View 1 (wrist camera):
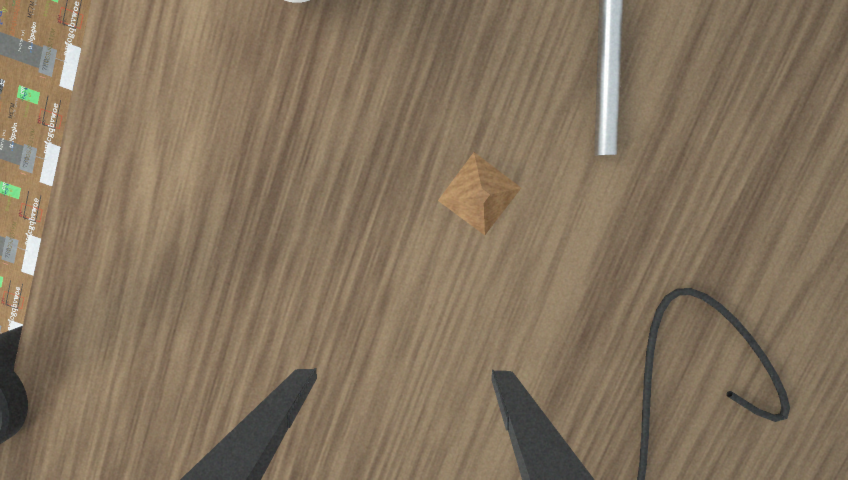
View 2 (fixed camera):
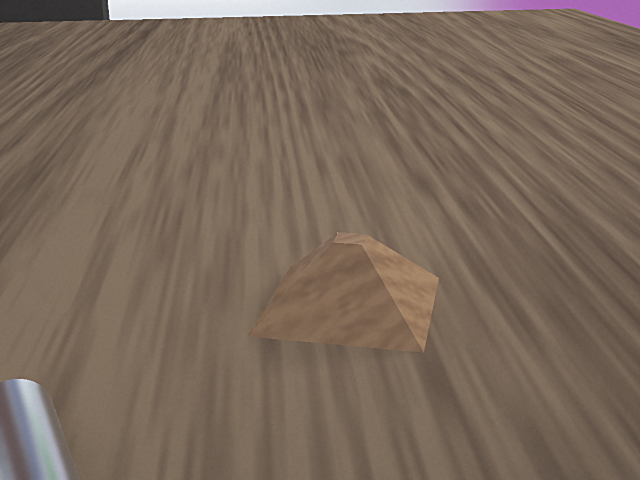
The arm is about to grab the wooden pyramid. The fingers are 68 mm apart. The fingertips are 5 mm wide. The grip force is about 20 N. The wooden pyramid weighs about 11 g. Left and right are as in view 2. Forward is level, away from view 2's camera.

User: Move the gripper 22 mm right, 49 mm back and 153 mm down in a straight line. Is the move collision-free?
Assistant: Yes
